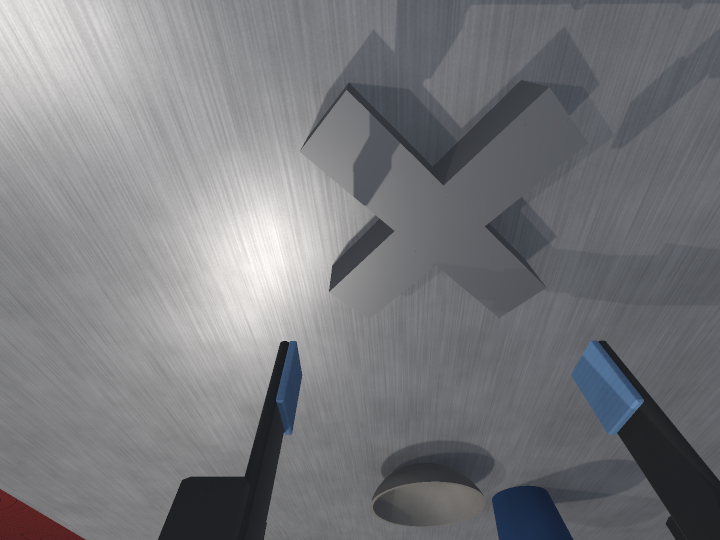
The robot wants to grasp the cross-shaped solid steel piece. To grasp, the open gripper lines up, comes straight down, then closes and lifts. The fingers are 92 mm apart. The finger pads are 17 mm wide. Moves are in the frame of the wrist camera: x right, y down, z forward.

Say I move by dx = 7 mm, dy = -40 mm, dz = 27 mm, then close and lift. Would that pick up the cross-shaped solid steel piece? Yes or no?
No
